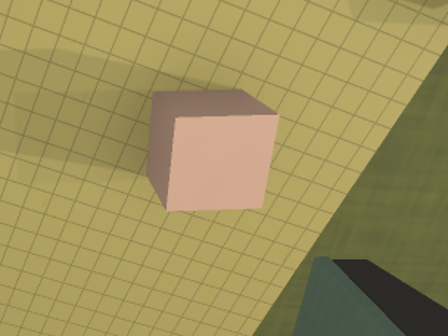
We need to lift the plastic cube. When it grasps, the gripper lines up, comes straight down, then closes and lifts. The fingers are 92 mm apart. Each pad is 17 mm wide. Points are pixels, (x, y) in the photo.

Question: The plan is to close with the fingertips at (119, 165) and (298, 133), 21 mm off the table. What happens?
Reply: It's held firmly, and lifts cleanly.
